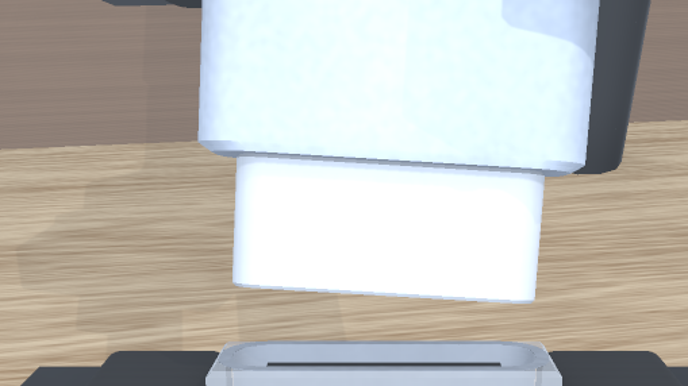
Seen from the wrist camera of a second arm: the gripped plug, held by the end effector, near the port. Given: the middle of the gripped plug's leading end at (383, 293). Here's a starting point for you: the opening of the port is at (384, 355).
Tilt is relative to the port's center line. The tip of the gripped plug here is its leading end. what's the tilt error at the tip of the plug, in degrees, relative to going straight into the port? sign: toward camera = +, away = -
+9°
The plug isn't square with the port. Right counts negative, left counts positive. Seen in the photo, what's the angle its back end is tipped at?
-3°
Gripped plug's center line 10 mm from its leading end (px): (391, 155)
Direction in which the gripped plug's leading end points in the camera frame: [-0.06, 0.99, 0.15]
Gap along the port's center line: 4.8 mm
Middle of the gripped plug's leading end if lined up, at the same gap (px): (384, 293)
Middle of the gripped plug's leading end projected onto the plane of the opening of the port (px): (383, 355)
